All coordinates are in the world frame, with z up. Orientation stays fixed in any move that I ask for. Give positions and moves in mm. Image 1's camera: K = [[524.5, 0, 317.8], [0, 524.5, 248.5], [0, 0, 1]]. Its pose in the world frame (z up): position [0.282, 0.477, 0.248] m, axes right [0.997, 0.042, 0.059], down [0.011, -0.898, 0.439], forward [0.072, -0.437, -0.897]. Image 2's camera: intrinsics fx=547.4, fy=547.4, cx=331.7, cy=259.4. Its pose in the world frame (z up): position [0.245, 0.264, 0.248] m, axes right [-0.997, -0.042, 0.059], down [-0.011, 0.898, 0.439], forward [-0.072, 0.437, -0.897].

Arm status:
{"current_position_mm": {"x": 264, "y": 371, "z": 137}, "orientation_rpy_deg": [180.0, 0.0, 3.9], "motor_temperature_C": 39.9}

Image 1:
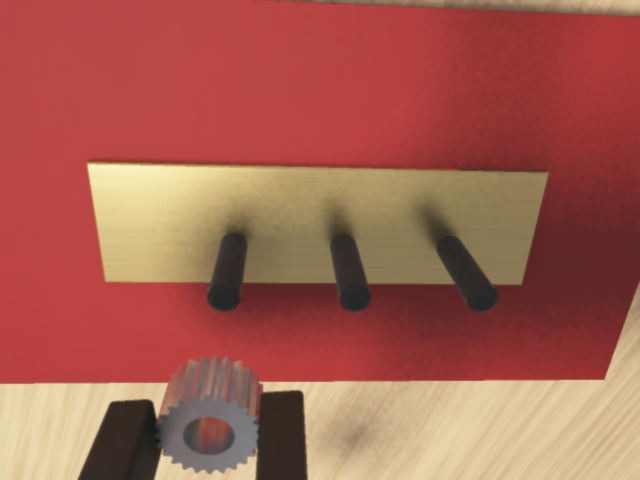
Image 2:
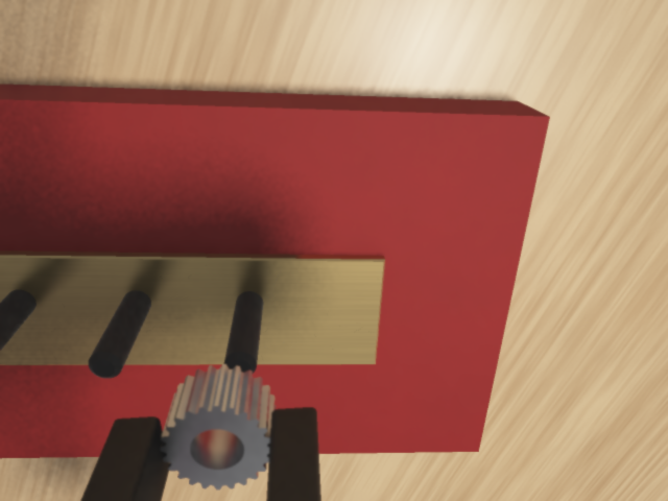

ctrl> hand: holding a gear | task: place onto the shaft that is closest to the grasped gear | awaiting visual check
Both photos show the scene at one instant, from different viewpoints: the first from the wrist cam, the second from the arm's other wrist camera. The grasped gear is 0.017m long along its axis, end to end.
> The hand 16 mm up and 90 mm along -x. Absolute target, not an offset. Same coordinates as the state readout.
{"x": 174, "y": 371, "z": 153}
